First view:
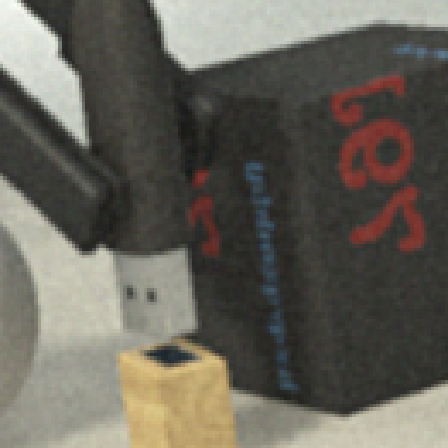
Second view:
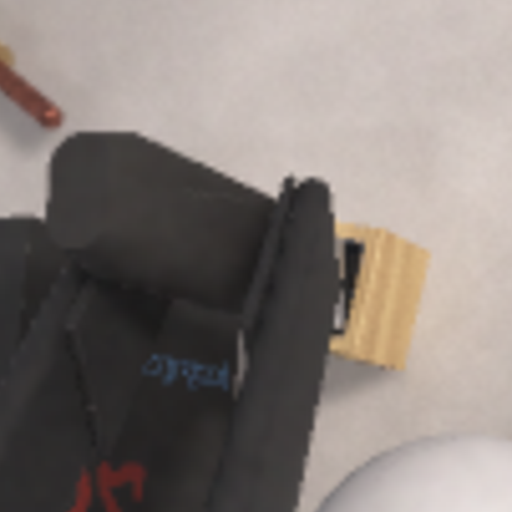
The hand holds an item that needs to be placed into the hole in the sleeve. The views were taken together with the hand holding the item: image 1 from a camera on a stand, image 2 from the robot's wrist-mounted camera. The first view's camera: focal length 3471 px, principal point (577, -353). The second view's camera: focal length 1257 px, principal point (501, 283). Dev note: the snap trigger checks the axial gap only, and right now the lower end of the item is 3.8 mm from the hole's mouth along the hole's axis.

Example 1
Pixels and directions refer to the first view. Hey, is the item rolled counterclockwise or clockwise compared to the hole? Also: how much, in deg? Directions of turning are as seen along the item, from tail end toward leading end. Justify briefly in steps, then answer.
Across its leading end, its midline runs from (146, 334) to (173, 325)
Matched to the hole, that would run from (144, 333) to (175, 326)
So it's rolled about 15° counterclockwise
Final answer: Counterclockwise, 15°
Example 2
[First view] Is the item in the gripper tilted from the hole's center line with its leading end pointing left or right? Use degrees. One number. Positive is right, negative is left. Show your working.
Leading end at (160, 330)
30 mm back along its center line: (129, 119)
If it were straight, that would be at (129, 119)
The difference has a component of 0.0 px right
At about 7.31 px/mm, that's 0.0 / 7.31 = 0.0 mm
Its tail end leans asin(0.0 / 30) = 0° that way
Final answer: 0
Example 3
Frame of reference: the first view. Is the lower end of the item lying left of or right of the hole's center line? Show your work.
Leading end at (160, 330), hole at (170, 355)
Gap along the axis ≈ 3.8 mm
Pushed straight in, it lands at (164, 356)
Its miss has a component of 6.2 px left
Scale that way ≈ 7.28 px/mm
Offset = 6.2 / 7.28 = 0.9 mm
Final answer: Left
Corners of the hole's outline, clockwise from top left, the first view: (138, 352), (171, 343), (202, 359), (168, 368)
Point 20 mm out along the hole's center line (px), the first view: (149, 215)
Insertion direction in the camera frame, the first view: [0.13, 0.99, 0.06]
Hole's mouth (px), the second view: (336, 286)
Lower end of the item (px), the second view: (327, 284)
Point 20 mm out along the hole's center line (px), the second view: (256, 256)
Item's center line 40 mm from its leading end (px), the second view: (136, 212)
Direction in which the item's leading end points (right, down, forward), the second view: [0.35, 0.18, 0.92]
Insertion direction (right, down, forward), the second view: [0.35, 0.18, 0.92]
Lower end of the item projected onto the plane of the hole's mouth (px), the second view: (341, 289)
